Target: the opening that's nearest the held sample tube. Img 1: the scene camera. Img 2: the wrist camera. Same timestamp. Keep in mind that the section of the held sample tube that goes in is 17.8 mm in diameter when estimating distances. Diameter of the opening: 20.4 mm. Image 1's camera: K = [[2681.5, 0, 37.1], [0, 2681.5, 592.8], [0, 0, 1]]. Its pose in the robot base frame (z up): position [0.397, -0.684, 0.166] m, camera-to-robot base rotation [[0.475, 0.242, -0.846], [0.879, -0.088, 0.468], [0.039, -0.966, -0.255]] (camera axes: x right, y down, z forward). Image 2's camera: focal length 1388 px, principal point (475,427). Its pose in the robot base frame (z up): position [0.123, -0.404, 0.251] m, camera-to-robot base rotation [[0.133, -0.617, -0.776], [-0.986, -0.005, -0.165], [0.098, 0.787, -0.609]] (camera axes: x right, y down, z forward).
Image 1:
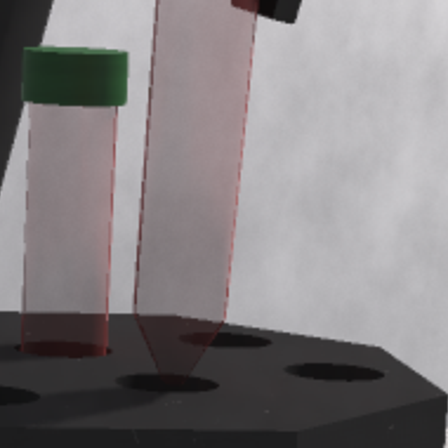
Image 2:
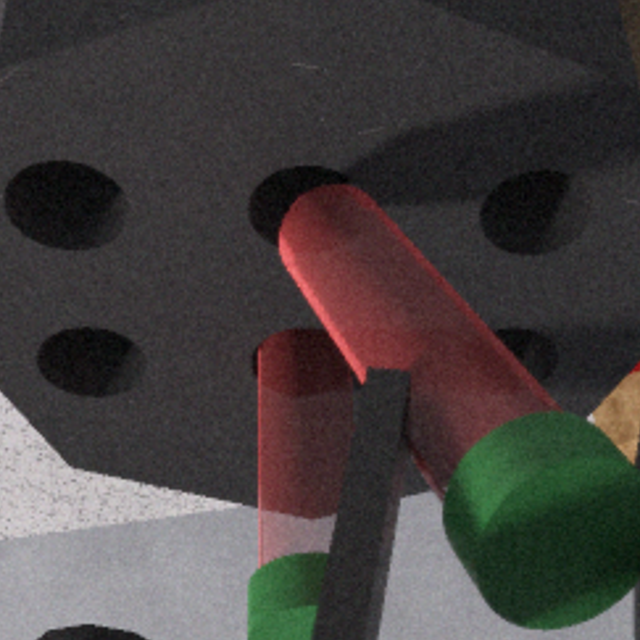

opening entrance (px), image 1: (166,383)
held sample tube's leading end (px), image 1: (173,379)
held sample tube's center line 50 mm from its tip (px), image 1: (193,158)
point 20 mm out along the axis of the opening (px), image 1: (171,280)
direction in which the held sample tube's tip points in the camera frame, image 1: [-0.04, 0.75, 0.66]
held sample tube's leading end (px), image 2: (308,205)
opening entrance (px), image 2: (307,210)
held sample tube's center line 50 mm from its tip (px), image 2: (398,321)
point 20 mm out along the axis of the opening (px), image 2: (310,296)
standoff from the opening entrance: 1.2 mm
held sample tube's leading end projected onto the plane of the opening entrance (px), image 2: (308,200)
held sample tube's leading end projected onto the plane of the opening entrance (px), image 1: (173,385)
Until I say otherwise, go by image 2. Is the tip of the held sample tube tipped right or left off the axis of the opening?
left
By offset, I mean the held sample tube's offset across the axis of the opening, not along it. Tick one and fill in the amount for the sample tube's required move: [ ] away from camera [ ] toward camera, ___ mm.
Away from camera, 2.4 mm
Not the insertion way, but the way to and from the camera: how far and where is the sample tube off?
2.4 mm too close to the camera
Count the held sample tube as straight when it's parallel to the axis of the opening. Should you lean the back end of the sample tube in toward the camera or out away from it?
away
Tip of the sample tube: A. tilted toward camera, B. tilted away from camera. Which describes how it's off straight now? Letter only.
B
